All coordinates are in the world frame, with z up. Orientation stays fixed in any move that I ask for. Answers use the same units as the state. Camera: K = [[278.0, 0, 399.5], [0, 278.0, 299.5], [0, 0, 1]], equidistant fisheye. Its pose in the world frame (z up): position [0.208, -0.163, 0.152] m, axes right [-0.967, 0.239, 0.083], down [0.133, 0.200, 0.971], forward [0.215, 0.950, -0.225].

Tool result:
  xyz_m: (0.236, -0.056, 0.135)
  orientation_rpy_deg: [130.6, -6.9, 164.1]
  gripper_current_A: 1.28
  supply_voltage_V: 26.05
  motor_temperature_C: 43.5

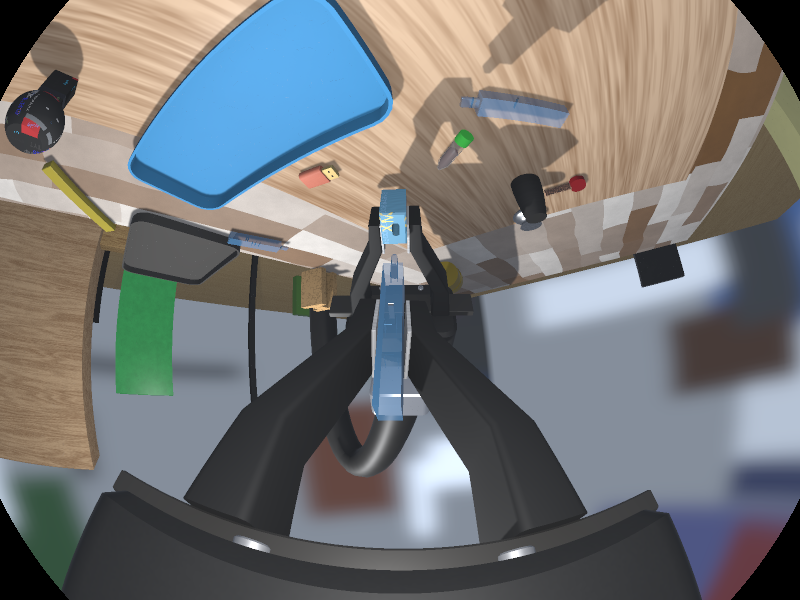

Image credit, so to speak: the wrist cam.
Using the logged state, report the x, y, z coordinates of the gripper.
(0.236, -0.056, 0.135)
